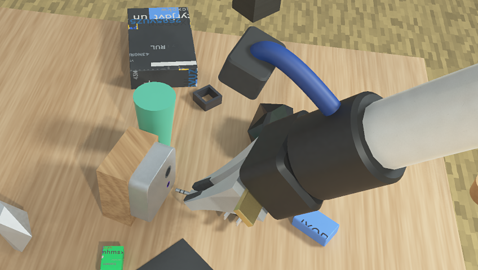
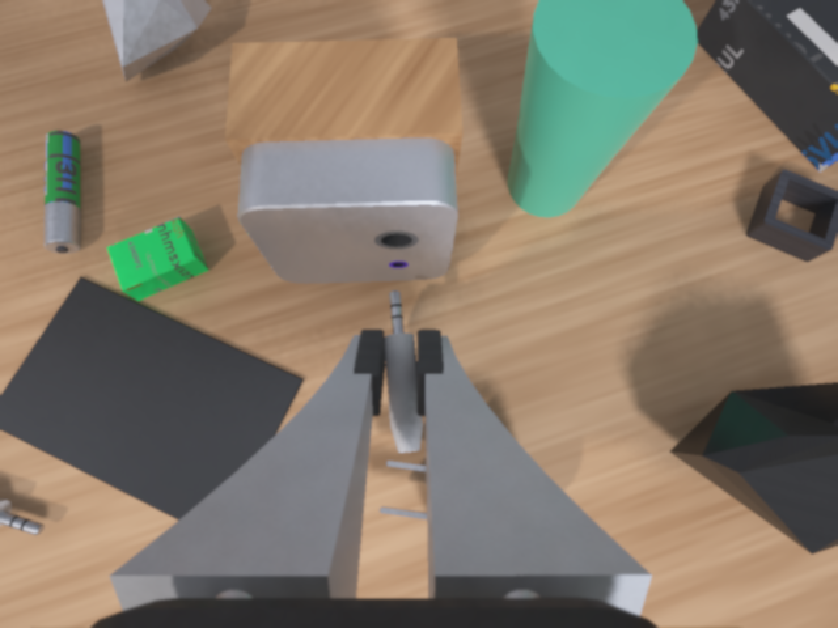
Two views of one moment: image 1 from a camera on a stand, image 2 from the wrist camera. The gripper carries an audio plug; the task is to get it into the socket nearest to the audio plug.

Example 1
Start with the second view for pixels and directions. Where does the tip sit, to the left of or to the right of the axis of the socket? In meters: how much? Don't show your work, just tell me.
Left, 0.0014 m

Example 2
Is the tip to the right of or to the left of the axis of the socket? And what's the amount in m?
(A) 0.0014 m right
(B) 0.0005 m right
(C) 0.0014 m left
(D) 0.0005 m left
C

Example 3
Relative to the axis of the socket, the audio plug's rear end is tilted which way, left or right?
Right

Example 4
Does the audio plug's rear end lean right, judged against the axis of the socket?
Yes
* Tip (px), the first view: (175, 189)
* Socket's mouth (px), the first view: (168, 184)
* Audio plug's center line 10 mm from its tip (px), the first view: (186, 192)
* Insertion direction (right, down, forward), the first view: [-0.93, -0.31, 0.20]
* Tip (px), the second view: (394, 291)
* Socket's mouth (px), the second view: (398, 264)
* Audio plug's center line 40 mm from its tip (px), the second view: (406, 426)
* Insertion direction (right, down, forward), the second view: [-0.04, -0.96, 0.28]
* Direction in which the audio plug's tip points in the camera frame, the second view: [-0.10, -0.96, 0.27]
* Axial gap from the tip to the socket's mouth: 0.0080 m
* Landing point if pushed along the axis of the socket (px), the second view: (394, 266)
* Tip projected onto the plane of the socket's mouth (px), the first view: (167, 186)
